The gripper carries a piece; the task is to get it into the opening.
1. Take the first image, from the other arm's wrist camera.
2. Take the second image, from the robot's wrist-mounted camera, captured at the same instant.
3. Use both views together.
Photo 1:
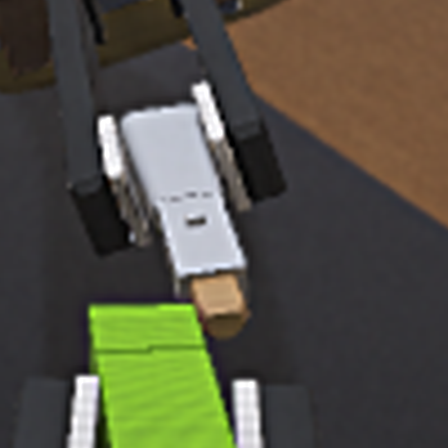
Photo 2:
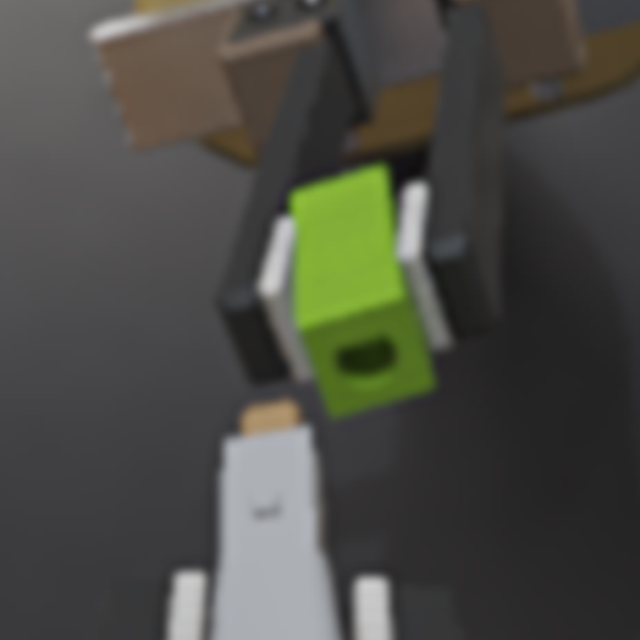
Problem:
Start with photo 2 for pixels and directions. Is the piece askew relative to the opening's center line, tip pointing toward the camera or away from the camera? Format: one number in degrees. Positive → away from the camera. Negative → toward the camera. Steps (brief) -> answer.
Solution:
If it were straight, the piece would be seen about 30° from end-on
It's seen about 30° from end-on
Its back end leans 30 - 30 = 0°
So: 0
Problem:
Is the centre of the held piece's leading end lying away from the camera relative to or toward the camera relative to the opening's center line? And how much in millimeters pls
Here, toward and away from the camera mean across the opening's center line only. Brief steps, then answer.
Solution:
Photo 2: tip at (272, 416), opening at (366, 358)
Photo 1: tip at (224, 322), opening at (140, 351)
Let g be the gap along the axis, d the offset away from photo 2's camera, and s the offset to the right in photo 2
s ≈ -9.5 mm
In photo 2 it looks 4.7 mm out along the axis: 0.47 g + 0.88 d + 0.05 s = 4.7
In photo 1 it looks 1.2 mm out along the axis: 0.51 g - 0.86 d - 0.07 s = 1.2
Solving: g = 5.8 mm, d = 2.8 mm
So: 2.8 mm away
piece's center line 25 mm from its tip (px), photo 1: (193, 225)
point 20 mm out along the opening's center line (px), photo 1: (122, 266)
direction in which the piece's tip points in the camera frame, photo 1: [0.22, 0.30, -0.93]
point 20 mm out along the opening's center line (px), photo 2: (377, 462)
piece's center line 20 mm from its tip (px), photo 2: (273, 528)
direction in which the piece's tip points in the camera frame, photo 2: [-0.10, -0.35, 0.93]
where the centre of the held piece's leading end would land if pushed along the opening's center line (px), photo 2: (272, 387)
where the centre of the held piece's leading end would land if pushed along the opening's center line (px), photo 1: (233, 348)
